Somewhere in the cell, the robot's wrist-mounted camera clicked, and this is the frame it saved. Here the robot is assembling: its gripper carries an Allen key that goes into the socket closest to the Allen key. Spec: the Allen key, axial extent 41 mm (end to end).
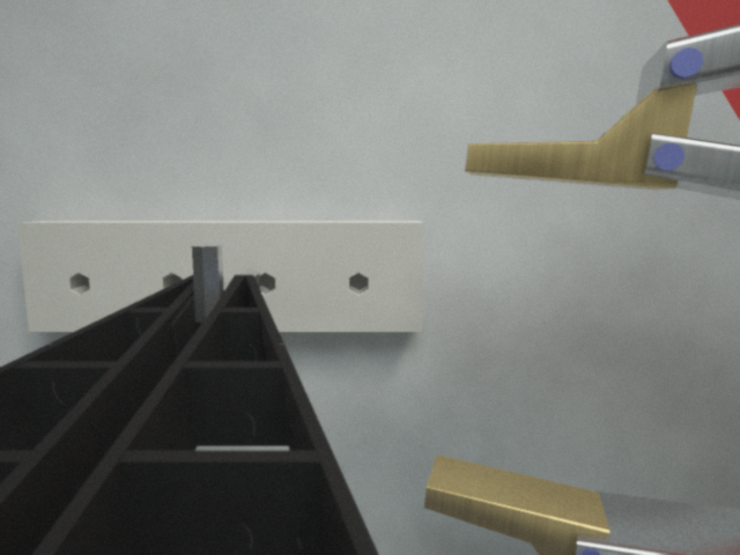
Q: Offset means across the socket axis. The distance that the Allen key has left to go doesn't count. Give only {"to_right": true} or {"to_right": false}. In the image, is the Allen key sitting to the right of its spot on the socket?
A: {"to_right": false}
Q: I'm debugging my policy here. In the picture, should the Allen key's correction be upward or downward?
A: Downward
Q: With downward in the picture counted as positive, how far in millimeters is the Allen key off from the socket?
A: -2 mm
